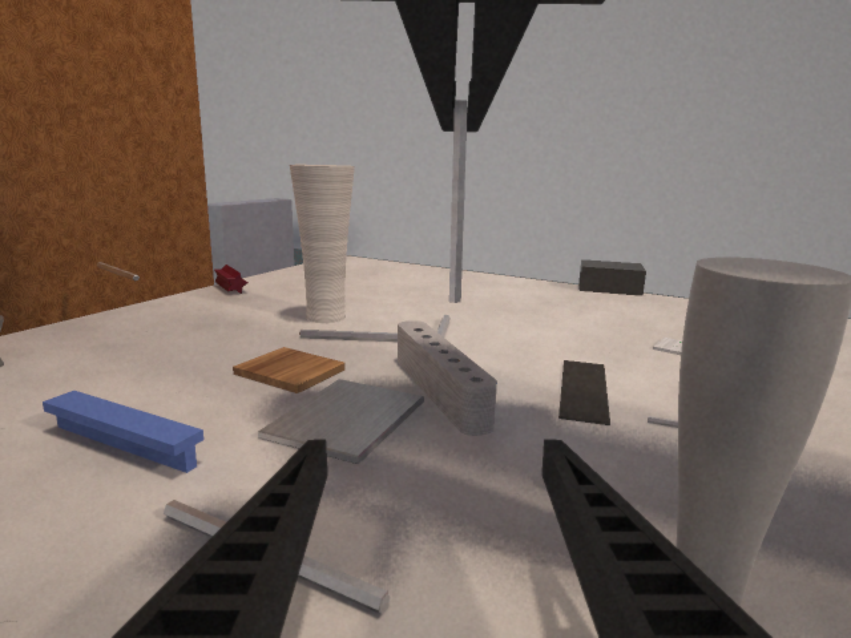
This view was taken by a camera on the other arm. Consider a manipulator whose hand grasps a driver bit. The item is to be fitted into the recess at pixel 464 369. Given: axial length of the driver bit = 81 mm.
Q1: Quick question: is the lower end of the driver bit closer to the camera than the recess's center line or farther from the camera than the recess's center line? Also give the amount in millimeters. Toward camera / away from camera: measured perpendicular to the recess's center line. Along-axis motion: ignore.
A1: Closer, 1.0 mm
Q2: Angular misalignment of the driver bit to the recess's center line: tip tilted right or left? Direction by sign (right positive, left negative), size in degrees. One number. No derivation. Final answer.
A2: 1
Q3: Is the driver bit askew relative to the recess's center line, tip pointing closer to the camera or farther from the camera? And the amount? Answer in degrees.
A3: Closer, 3 degrees
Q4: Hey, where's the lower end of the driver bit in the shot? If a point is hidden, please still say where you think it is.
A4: (454, 301)
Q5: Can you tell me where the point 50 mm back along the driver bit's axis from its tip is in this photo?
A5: (458, 181)
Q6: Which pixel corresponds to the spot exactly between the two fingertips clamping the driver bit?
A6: (460, 131)
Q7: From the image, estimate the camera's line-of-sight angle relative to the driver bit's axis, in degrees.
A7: 78 degrees
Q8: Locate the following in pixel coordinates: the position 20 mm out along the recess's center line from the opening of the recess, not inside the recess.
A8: (466, 326)
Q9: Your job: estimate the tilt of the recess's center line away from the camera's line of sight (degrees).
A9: 69 degrees
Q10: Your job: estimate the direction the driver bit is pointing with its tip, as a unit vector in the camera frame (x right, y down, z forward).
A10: [-0.02, 0.97, 0.24]
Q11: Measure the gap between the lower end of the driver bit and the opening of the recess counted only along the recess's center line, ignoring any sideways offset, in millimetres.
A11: 31.2 mm
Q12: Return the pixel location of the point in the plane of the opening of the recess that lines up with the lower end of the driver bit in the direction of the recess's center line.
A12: (452, 369)
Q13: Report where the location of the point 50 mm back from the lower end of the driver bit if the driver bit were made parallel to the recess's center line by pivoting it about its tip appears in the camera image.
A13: (460, 181)
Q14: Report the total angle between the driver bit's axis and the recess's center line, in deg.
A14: 3 degrees
